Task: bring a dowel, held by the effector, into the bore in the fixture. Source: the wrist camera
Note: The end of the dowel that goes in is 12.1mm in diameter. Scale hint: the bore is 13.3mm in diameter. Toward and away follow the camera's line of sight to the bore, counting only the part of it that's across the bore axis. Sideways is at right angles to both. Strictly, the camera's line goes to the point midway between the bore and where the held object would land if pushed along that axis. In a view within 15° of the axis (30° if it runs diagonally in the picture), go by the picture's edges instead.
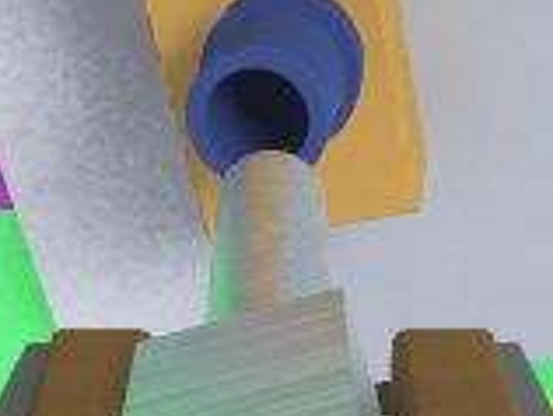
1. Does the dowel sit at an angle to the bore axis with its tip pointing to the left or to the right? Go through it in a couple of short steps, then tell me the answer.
Tip at (270, 202)
30 mm back along its center line: (270, 325)
If it were straight, that would be at (221, 322)
The difference has a component of 46.0 px to the right
At about 10.8 px/mm, that's 46.0 / 10.8 = 4.3 mm
Its back end leans asin(4.3 / 30) = 8° that way, so its tip points to the left
So: Left
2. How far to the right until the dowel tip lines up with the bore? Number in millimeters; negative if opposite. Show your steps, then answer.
Tip at (270, 202), bore at (256, 121)
Gap along the axis ≈ 18.4 mm
Pushed straight in, it lands at (293, 148)
Its miss has a component of 44.9 px to the right
Scale that way ≈ 8.05 px/mm
Offset = 44.9 / 8.05 = 5.6 mm
So: -5.6
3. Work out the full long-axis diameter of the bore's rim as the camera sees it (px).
108
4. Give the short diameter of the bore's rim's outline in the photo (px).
101
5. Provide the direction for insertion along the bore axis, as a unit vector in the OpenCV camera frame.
[0.15, -0.53, 0.83]
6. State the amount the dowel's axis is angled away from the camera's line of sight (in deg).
22
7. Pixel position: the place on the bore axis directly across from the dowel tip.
(229, 172)
